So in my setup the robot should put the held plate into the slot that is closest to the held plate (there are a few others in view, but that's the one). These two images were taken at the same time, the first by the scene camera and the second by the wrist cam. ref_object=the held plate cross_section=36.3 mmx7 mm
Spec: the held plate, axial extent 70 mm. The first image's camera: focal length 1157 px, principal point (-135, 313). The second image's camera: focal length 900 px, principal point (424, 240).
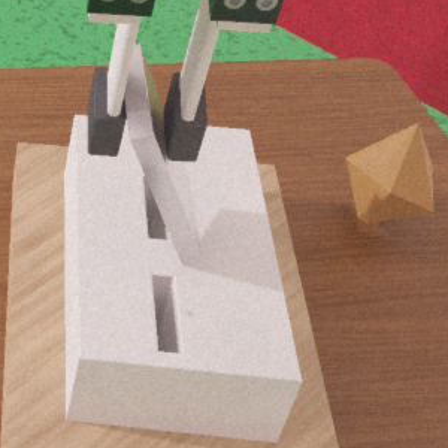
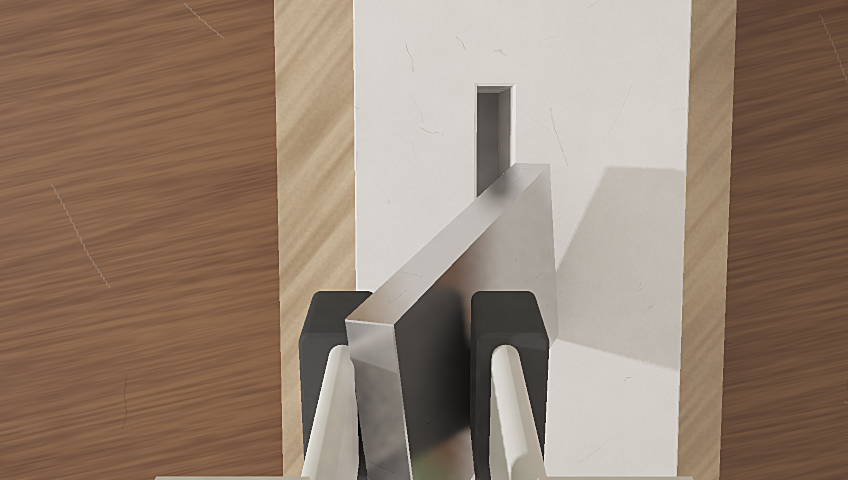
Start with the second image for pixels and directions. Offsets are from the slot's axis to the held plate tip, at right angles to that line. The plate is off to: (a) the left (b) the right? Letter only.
b
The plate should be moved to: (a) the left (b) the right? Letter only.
a
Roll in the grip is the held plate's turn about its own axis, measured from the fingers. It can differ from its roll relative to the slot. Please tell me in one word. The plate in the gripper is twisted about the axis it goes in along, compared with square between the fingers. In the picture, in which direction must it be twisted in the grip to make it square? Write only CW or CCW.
CW
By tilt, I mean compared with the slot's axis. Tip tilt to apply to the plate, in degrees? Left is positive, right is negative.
+24.7°
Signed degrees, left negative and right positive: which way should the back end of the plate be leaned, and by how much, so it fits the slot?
+24.7°
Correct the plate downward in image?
No
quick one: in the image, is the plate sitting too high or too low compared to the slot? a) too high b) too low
b
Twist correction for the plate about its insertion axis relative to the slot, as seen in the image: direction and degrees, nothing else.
clockwise 2.8°
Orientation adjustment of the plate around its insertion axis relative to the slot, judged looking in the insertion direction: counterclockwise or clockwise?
clockwise
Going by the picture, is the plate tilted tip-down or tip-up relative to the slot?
tip-up
